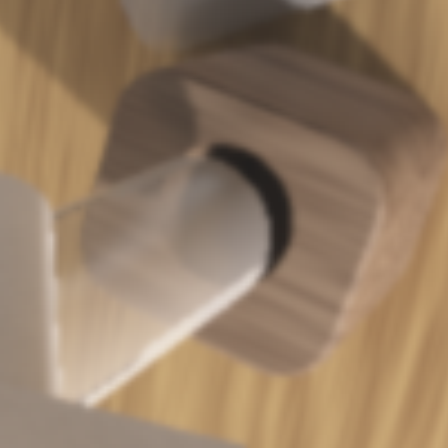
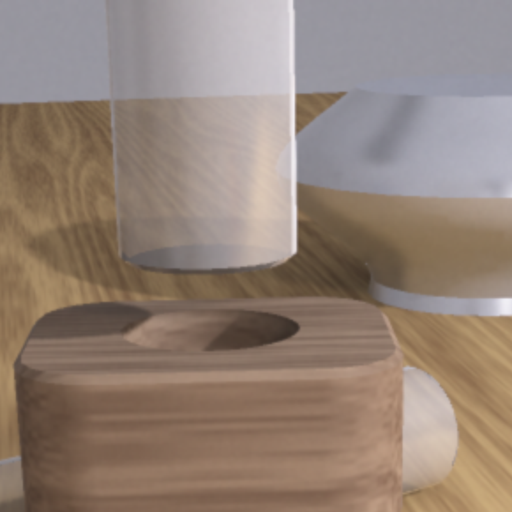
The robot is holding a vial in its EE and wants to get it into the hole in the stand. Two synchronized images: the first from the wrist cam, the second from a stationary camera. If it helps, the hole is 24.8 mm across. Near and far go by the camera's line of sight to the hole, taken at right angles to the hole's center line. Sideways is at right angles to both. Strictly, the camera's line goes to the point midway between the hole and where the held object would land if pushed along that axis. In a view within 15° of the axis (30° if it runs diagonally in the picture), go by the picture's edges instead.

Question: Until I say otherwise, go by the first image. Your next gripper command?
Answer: It's lined up and straight, so guide it straight in.
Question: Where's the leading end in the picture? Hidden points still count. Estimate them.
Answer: (201, 229)
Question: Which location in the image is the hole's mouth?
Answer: (224, 216)
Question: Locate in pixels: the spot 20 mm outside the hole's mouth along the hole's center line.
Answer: (173, 245)
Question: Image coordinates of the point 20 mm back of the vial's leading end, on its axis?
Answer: (145, 261)
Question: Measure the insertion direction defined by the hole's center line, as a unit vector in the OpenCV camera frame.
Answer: [0.53, -0.15, 0.83]
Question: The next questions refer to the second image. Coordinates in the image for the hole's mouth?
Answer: (210, 329)
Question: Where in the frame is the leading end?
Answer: (208, 258)
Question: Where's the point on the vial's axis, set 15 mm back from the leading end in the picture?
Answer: (204, 146)
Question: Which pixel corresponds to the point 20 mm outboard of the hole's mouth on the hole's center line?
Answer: (205, 182)
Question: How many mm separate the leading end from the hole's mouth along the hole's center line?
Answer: 10 mm
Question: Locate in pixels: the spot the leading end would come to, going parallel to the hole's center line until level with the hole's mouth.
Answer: (210, 329)
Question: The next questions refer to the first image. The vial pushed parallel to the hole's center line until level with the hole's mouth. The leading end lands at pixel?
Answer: (224, 216)
